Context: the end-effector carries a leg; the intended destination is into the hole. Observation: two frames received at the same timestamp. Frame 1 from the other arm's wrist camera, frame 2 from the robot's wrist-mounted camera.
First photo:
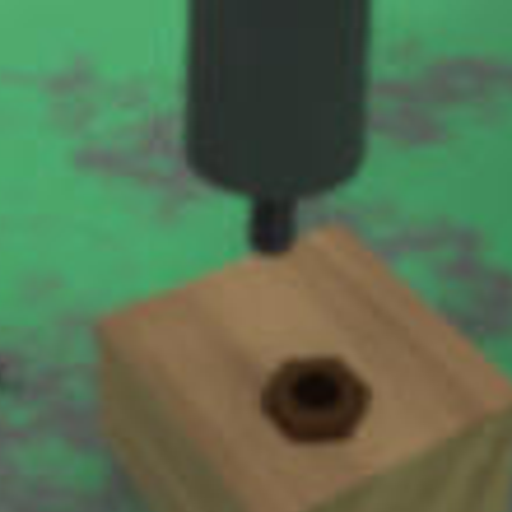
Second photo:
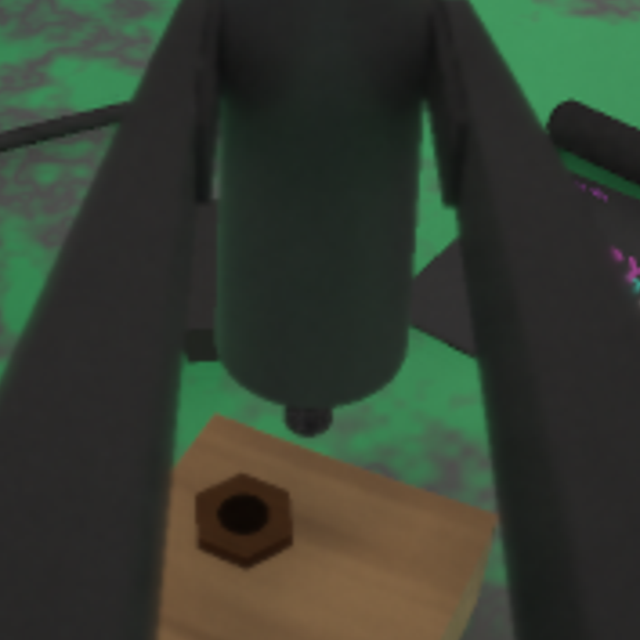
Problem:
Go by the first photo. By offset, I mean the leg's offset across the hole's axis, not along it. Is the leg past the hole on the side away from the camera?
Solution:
Yes

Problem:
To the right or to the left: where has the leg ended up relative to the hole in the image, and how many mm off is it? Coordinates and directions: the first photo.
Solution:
To the left, 7 mm

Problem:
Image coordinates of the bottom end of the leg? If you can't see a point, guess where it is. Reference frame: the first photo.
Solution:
(271, 243)

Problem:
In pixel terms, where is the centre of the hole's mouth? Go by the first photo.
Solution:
(316, 391)

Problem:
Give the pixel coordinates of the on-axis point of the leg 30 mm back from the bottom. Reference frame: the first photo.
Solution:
(278, 31)

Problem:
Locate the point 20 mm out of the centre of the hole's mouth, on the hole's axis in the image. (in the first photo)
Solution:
(324, 271)

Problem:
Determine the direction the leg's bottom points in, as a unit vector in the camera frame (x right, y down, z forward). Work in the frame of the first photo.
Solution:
[-0.05, 0.83, 0.55]

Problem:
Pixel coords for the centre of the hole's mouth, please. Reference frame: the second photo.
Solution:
(243, 514)

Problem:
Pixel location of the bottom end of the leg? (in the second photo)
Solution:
(307, 419)

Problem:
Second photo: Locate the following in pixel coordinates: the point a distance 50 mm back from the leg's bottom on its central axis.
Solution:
(323, 76)

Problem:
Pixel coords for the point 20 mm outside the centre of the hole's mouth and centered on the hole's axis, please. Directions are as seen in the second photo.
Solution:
(243, 420)

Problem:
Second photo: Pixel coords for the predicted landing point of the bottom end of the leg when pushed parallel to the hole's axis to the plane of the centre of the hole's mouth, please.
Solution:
(302, 517)

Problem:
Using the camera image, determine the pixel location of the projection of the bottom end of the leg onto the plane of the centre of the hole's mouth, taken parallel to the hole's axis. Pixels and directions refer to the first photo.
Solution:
(266, 367)

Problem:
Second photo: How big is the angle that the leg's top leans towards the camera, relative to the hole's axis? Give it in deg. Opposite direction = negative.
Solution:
0
